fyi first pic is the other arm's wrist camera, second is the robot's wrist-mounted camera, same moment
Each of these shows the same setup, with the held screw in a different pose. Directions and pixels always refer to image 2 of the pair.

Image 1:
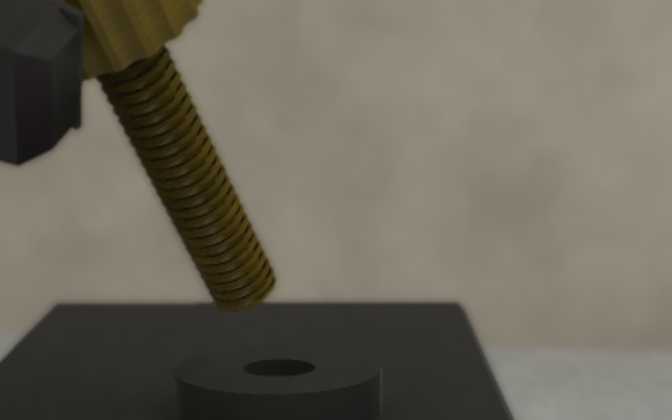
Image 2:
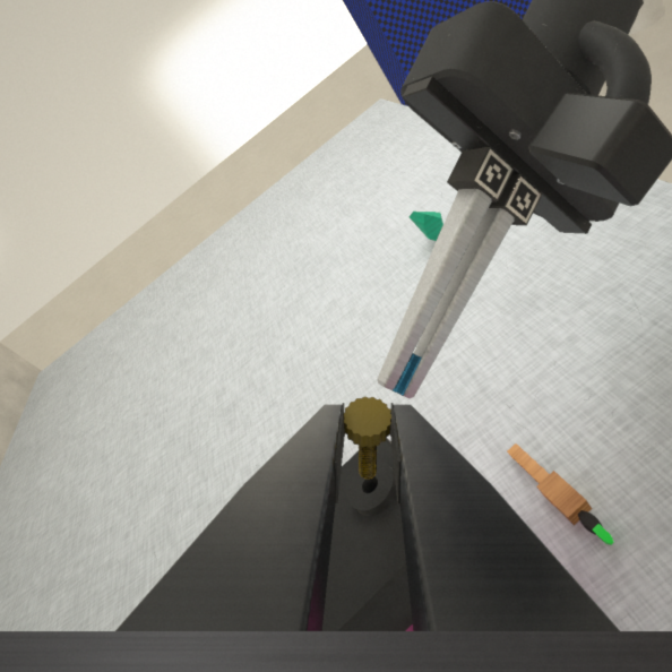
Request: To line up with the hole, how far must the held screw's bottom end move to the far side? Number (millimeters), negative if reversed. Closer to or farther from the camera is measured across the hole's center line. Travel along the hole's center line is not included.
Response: 2.9
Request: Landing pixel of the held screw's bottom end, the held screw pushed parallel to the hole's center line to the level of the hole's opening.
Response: [379, 482]

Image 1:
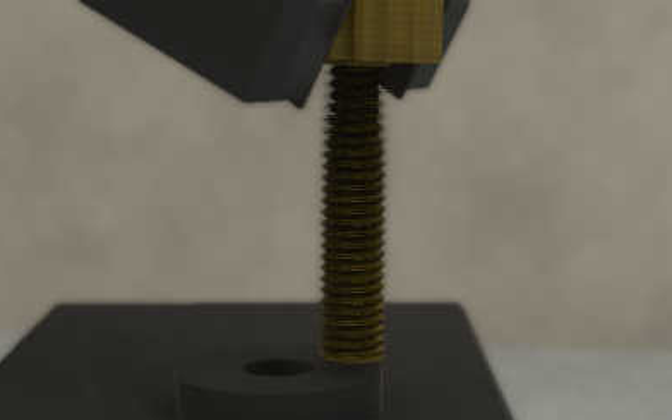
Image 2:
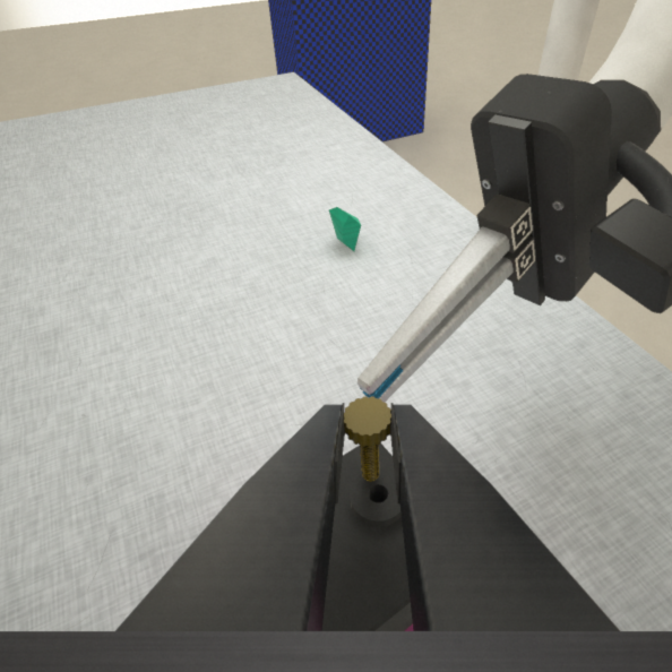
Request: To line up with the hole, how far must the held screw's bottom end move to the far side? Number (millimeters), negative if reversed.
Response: -6.4
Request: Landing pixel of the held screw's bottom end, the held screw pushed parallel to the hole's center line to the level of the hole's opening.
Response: [370, 476]
